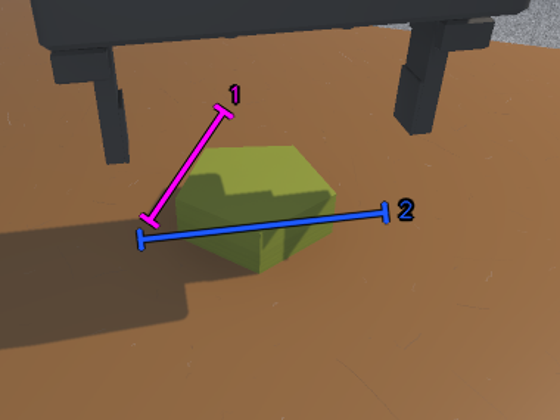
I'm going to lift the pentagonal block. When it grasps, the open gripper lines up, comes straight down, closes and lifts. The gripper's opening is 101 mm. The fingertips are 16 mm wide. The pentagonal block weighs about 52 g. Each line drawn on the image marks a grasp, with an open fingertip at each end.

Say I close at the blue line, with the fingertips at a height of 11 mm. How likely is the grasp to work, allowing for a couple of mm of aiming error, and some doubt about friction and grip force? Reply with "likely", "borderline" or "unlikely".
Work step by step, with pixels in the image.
Open fingertips: [140, 239] and [385, 212]
Way in: clear.
The fingers overlap it by 10 mm from their tips.
Width at the pads: 50 mm
Once gripped, the pads press on it about 20° from head-on.
Weight: about 52 g
Center of mass: [253, 200], 18 mm horizontally from the middle of where it's gripped
The pads can hold that.
Answer: likely
